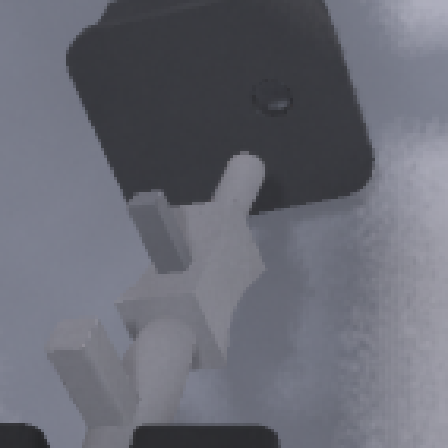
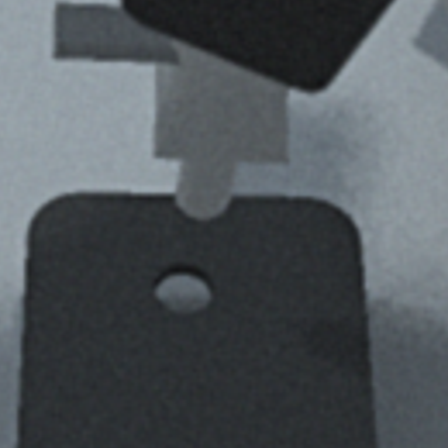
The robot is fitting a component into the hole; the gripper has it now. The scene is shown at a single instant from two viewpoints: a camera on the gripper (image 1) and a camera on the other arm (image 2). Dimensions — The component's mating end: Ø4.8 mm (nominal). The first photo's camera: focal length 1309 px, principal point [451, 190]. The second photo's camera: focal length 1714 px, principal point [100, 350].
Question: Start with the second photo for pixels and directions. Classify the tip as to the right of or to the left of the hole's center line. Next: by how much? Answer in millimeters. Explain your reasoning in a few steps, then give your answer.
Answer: Tip at [202, 195], hole at [184, 287]
Gap along the axis ≈ 16.6 mm
Pushed straight in, it lands at [190, 296]
Its miss has a component of 7.7 px right
Scale that way ≈ 10.5 px/mm
Offset = 7.7 / 10.5 = 0.7 mm
=> right, 0.7 mm
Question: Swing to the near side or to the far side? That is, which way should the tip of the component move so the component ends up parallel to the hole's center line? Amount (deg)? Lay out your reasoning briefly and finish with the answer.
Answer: If it were straight, the component would be seen about 35° from end-on
It's seen about 28° from end-on
Its back end leans 35 - 28 = 7° to the near side, so its tip points to the far side
=> near side, 7°
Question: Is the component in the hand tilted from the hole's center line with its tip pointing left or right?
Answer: left
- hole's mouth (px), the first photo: [271, 99]
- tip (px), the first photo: [247, 168]
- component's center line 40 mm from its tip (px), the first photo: [144, 392]
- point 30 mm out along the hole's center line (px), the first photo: [236, 221]
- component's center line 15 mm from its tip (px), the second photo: [221, 106]
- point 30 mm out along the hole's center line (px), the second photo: [205, 88]
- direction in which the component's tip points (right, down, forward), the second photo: [-0.05, 0.38, 0.92]
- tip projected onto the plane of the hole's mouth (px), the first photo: [265, 104]
